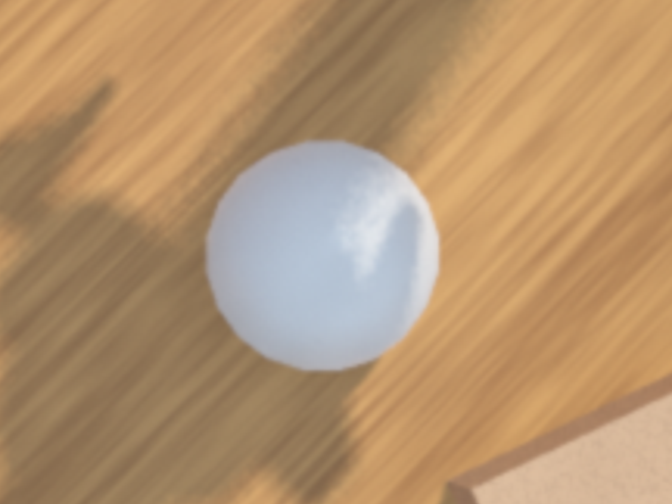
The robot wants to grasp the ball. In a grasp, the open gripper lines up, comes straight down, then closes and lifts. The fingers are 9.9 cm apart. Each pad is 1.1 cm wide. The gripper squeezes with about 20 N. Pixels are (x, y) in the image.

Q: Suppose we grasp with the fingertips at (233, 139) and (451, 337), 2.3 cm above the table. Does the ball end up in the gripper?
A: Yes.
